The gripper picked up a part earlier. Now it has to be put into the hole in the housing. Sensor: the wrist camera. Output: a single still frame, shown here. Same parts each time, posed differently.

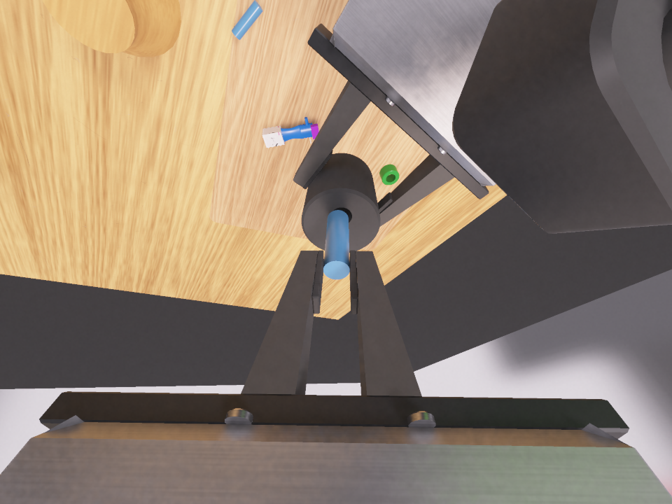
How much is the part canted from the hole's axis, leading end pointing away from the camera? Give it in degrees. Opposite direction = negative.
0
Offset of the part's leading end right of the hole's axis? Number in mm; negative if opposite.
-1.8
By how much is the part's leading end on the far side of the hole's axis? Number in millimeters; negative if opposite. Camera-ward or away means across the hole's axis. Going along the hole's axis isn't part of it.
-1.2
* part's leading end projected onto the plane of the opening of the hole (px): [338, 214]
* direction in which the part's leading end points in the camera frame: [0.02, -0.65, 0.76]

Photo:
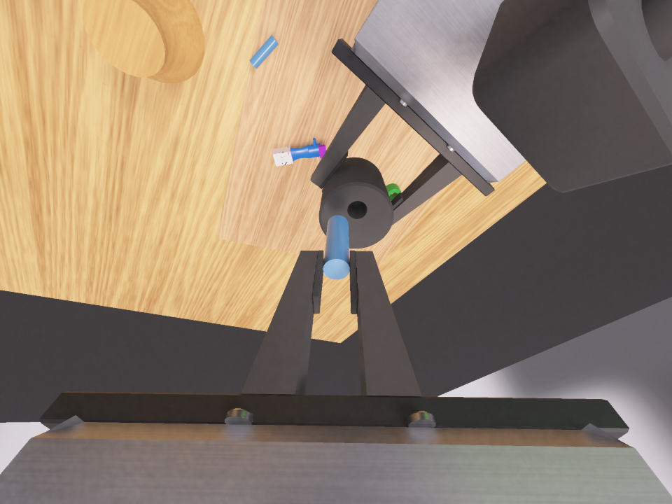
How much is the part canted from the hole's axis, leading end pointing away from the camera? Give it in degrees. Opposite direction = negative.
0
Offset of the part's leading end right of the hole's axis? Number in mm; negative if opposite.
-10.3
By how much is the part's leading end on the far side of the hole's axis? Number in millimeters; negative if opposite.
0.7
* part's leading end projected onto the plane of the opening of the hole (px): [338, 212]
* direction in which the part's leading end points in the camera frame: [0.02, -0.57, 0.82]

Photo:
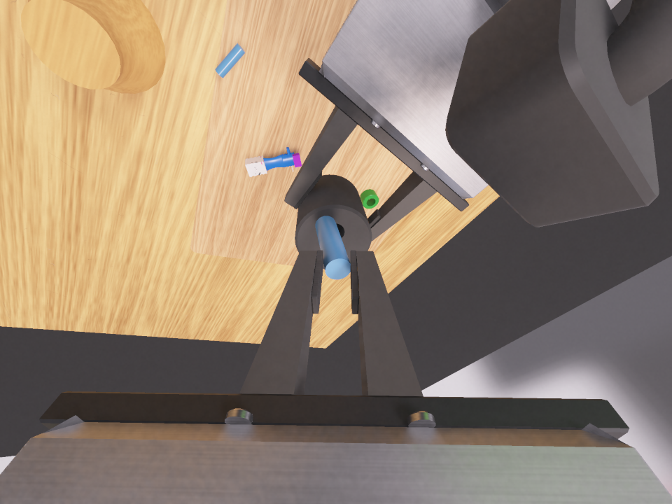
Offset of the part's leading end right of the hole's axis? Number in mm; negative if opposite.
-4.1
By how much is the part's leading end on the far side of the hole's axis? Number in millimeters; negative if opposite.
-6.6
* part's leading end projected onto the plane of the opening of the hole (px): [325, 222]
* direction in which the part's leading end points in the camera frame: [-0.18, -0.56, 0.81]
